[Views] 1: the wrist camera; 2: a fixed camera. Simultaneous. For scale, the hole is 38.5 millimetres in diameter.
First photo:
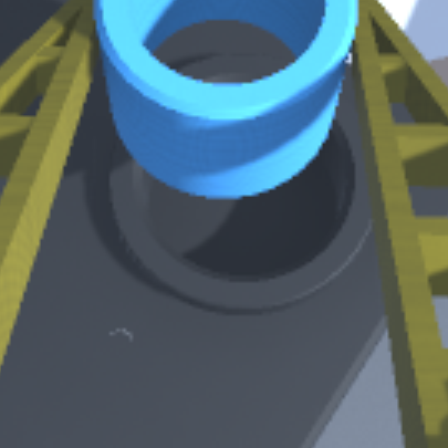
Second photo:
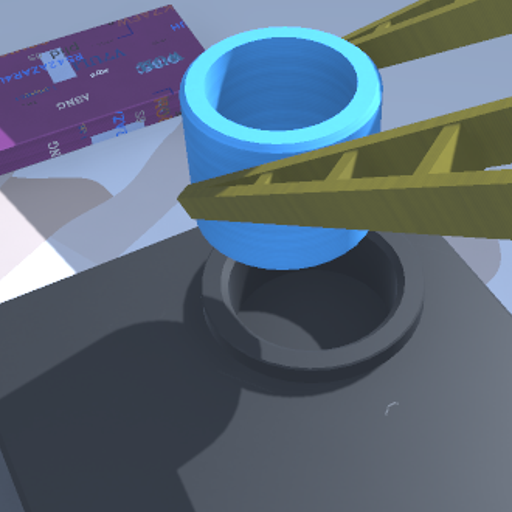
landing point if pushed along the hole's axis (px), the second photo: x=289, y=284
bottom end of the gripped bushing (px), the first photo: x=223, y=91
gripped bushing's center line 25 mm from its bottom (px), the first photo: x=226, y=15
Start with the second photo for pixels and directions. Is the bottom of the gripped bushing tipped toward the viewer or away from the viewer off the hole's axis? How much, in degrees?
toward, 1 degree
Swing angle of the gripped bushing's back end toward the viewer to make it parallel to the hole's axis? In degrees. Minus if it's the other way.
1
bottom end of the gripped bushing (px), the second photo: x=285, y=203
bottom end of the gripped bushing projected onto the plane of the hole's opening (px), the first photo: x=223, y=152
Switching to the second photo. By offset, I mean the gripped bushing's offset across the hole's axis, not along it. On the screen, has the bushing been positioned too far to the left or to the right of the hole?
It has been positioned too far to the left.
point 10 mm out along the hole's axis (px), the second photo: x=311, y=248
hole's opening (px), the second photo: x=312, y=278
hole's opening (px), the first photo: x=244, y=171
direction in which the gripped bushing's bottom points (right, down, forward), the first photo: [-0.05, 0.51, 0.86]
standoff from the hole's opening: 25.6 mm
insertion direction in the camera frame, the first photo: [-0.03, 0.51, 0.86]
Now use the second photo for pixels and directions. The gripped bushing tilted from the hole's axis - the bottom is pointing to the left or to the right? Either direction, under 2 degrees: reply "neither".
neither
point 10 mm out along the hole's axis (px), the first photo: x=245, y=150
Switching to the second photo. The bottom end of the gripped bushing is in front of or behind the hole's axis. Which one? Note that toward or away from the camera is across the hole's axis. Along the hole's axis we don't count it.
in front
